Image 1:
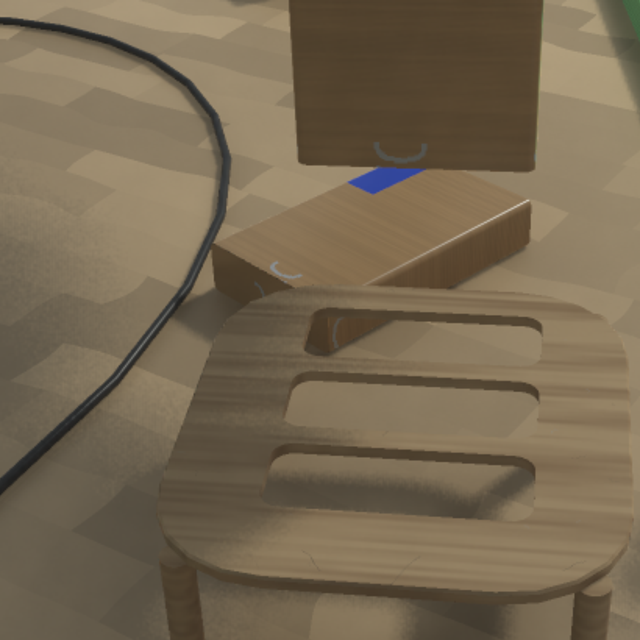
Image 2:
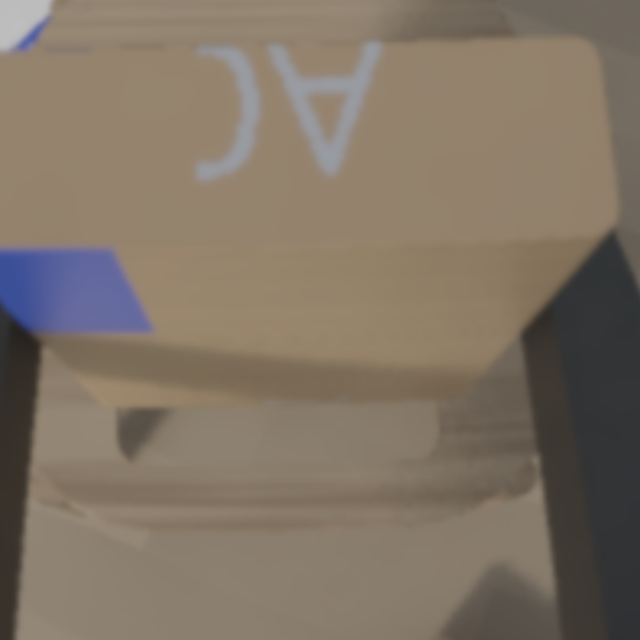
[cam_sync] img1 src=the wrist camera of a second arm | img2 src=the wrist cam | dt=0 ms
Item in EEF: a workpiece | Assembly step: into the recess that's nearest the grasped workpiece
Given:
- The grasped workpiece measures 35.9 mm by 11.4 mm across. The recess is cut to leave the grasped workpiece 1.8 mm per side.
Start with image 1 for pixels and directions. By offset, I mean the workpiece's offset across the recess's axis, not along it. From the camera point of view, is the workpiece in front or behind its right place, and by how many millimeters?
In front, 0.7 mm

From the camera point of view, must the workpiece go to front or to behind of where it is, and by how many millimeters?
To behind, 0.7 mm

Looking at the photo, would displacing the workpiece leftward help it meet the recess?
No

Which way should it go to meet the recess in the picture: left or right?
Right

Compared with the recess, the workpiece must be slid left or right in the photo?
Right
